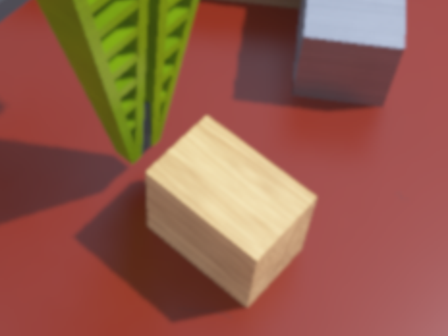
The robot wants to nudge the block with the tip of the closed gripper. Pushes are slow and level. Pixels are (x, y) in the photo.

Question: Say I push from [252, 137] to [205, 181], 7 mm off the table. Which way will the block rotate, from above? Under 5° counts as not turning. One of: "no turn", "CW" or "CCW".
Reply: CCW
